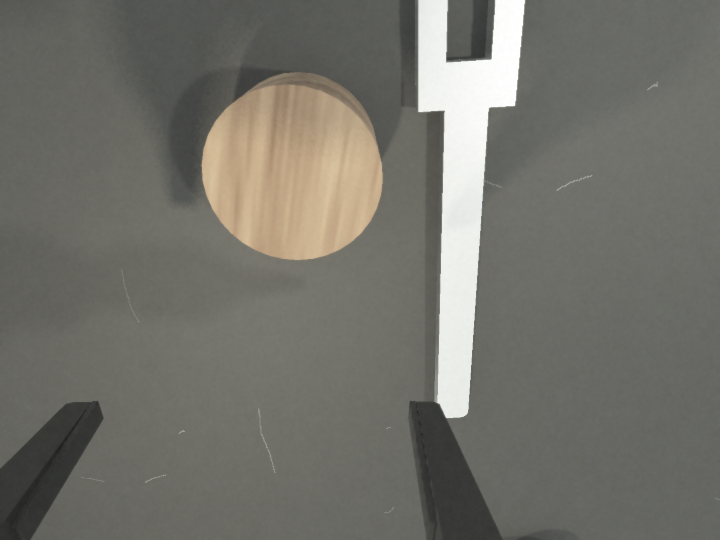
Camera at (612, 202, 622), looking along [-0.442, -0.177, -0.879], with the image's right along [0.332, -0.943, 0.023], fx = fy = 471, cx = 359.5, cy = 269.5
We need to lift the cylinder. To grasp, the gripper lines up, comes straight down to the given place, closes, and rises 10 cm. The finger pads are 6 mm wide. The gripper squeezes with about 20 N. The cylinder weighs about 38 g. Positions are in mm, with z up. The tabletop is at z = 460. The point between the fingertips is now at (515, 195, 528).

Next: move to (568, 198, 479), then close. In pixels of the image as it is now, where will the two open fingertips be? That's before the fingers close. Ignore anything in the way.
(181, 168) and (446, 172)

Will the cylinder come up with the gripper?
Yes.
